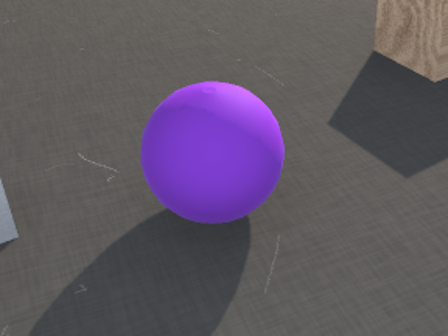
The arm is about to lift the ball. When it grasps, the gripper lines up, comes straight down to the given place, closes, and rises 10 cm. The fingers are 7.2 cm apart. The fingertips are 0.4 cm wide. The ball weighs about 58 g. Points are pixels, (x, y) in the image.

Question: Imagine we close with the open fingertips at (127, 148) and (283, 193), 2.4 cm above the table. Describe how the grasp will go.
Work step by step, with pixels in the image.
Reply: Way in: clear.
The fingers overlap it by 3.2 cm from their tips.
Width at the pads: 5.5 cm
Once gripped, the pads press on it about 20° from head-on.
Weight: about 58 g
Center of mass: (213, 152), 0.8 cm horizontally from the middle of where it's gripped
The pads can hold that.
Answer: It's held firmly, and lifts cleanly.
